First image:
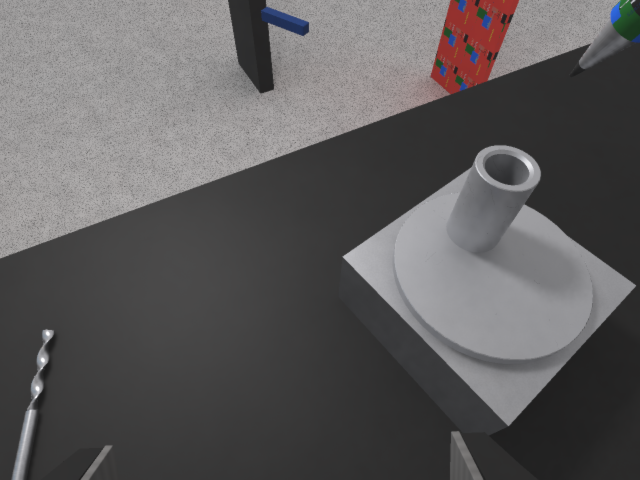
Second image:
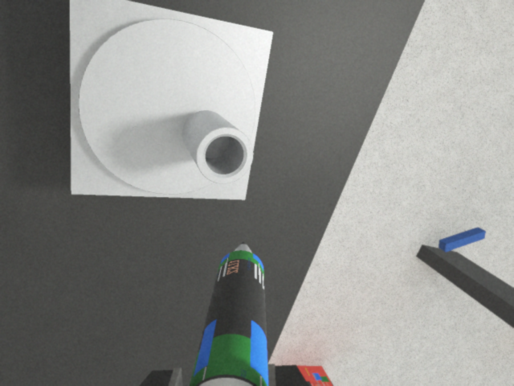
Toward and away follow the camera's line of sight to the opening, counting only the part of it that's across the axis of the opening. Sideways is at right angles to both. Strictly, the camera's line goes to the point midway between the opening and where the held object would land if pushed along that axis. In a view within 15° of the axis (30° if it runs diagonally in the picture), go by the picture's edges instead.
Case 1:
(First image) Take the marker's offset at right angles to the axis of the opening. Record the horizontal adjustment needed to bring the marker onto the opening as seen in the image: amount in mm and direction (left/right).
4.3 mm left
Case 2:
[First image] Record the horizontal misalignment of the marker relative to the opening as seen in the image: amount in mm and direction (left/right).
4.3 mm right
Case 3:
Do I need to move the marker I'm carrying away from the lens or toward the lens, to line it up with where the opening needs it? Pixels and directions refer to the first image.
I need to move it toward the lens.
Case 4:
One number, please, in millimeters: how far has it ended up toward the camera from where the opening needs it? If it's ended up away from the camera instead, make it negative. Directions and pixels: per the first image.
-34.6 mm
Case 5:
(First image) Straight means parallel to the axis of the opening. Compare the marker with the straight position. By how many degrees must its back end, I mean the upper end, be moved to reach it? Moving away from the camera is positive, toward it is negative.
+13°
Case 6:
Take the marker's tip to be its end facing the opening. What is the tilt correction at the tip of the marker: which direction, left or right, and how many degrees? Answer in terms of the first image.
Right, 17°
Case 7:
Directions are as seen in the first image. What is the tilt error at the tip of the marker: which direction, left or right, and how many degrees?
Left, 17°
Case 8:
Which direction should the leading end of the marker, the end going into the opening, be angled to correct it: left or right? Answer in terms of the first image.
right
